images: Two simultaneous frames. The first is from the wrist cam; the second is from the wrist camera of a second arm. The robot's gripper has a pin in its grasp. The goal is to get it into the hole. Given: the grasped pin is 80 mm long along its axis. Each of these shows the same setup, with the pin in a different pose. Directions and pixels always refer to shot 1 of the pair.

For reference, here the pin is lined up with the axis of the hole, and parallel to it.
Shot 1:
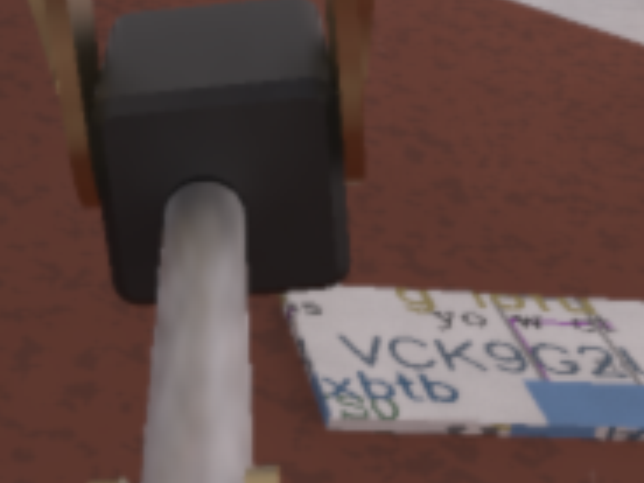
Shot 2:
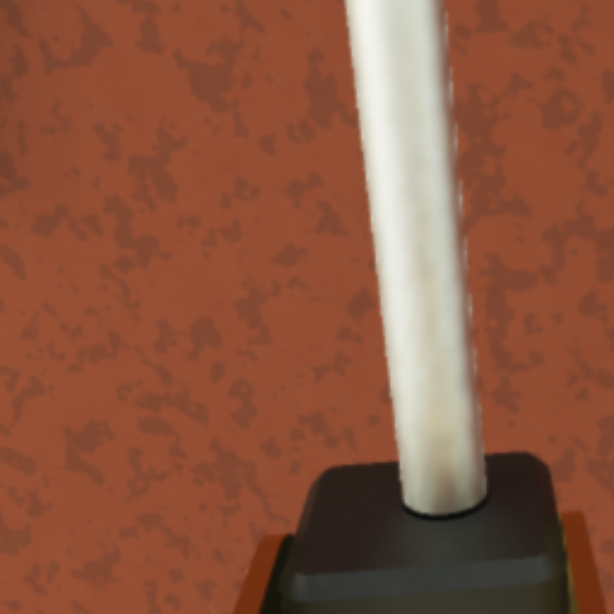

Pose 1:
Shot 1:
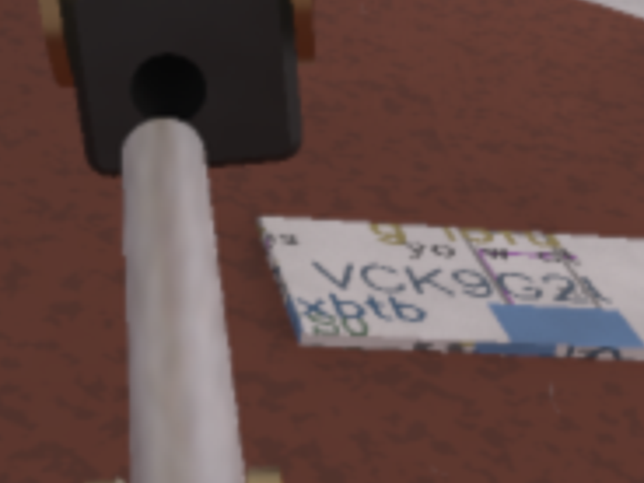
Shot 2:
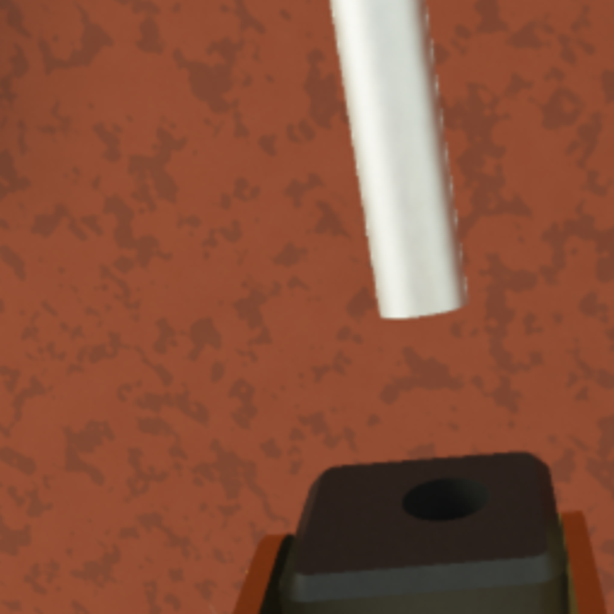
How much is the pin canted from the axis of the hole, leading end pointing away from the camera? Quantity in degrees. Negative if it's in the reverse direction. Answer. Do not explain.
-8
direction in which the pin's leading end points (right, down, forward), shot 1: [-0.06, -0.53, 0.84]
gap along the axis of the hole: 24.6 mm
